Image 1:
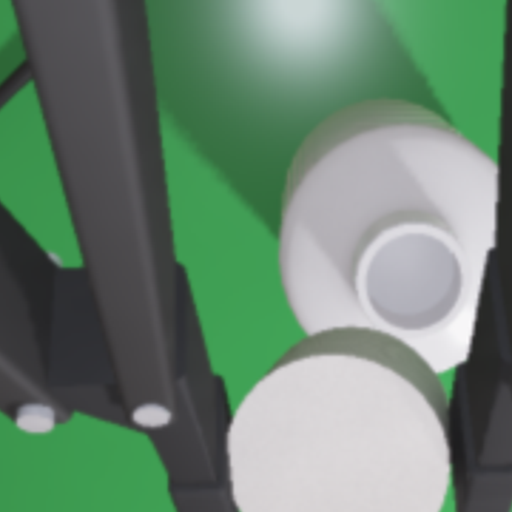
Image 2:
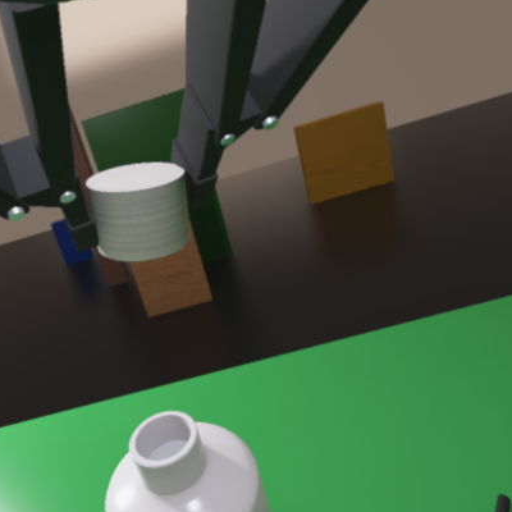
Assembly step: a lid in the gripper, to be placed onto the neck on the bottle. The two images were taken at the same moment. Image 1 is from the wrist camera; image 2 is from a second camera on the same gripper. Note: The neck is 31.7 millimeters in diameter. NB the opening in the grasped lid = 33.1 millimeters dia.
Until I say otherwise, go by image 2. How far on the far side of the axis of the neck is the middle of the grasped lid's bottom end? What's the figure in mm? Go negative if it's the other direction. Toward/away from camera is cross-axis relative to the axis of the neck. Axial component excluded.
6.2
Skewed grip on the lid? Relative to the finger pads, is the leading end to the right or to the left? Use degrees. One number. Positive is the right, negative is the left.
-8
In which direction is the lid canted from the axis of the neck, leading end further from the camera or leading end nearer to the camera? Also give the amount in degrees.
6° further
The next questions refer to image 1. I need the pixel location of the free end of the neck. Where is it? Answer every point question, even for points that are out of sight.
(413, 282)
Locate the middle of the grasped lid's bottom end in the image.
(353, 423)
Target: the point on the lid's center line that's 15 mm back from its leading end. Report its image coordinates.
(344, 446)
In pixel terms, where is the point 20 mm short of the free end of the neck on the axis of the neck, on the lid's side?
(422, 302)
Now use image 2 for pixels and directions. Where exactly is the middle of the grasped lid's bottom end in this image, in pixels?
(144, 240)
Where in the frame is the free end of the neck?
(162, 436)
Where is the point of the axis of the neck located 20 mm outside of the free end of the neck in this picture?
(149, 400)
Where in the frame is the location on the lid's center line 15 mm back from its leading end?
(139, 205)
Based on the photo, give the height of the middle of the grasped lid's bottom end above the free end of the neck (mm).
87.2
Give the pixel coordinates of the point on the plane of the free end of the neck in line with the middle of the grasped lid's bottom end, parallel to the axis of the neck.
(200, 411)
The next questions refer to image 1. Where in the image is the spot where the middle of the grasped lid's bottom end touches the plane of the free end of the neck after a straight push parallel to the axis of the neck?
(338, 302)
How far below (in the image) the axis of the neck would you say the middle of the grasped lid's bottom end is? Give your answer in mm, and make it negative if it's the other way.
4.9
